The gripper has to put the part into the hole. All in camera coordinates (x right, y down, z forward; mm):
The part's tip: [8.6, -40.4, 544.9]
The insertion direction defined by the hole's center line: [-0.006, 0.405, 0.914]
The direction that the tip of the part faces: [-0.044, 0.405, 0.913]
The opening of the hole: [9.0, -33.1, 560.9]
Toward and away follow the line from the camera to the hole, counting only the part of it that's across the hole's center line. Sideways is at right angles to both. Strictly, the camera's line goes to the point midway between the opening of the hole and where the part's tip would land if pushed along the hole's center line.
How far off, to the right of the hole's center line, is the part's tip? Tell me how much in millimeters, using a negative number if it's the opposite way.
-0.6
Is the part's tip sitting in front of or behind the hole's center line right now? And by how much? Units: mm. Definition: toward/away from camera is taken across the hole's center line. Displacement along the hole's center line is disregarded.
behind, 0.2 mm
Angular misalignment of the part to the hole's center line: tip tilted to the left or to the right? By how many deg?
left, 2°
